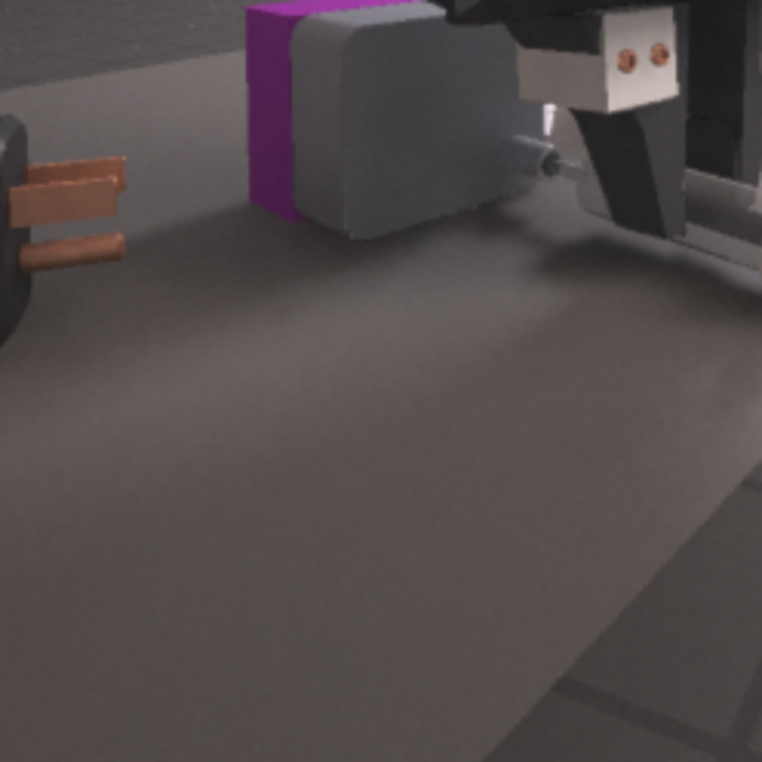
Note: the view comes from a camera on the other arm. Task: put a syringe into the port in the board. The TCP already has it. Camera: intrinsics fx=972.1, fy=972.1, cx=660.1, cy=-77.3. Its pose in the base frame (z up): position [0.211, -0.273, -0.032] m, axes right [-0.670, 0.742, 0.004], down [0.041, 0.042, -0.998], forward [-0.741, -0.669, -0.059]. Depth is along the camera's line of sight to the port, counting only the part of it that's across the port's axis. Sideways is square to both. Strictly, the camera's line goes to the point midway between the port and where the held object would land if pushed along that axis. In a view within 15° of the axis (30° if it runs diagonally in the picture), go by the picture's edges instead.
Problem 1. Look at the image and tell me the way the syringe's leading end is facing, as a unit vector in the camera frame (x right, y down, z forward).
[-0.75, -0.04, 0.66]
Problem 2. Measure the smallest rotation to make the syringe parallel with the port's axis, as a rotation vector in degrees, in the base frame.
[0, 0, 0]
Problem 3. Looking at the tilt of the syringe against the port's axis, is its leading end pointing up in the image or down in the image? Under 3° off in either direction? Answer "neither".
neither
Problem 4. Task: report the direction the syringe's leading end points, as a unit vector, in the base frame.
[0.01, -1.00, 0.00]
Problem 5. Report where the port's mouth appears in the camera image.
(551, 164)
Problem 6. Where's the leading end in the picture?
(551, 165)
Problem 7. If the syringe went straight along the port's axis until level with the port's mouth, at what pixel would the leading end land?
(550, 165)
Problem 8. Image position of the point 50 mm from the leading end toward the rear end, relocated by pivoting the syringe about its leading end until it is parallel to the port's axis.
(721, 218)
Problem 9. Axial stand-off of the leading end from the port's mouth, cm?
0.02 cm
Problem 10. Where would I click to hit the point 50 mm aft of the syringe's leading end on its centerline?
(722, 218)
